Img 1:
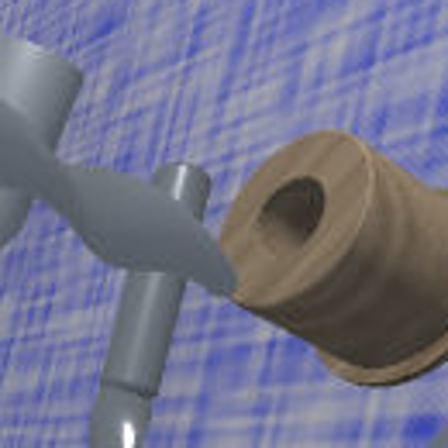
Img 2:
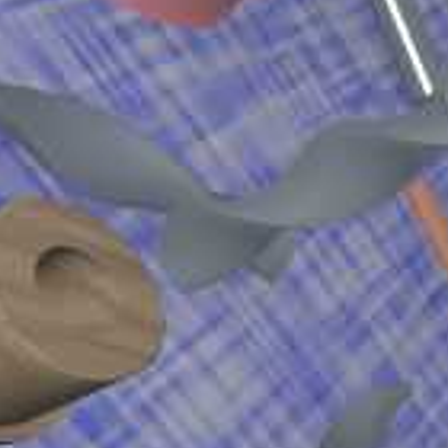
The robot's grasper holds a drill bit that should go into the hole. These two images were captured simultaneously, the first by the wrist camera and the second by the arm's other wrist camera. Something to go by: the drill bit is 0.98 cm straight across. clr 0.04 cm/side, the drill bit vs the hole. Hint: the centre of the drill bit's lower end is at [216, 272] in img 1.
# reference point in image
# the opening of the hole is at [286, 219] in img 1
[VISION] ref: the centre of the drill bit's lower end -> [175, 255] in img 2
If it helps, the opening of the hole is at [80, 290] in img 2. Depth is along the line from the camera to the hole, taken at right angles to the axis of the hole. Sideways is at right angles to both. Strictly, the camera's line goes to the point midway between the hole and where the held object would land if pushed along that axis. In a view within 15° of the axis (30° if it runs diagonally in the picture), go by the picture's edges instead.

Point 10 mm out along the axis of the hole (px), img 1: [230, 185]
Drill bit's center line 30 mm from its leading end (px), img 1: [22, 167]
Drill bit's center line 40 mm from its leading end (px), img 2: [416, 135]
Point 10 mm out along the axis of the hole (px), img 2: [132, 263]
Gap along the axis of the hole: 7.0 mm
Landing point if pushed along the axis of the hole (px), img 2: [140, 273]
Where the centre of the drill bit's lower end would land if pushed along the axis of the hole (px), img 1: [255, 293]

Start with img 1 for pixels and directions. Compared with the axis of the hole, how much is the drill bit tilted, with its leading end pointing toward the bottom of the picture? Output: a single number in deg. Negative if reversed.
0

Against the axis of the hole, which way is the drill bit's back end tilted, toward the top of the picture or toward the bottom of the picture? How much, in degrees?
0°
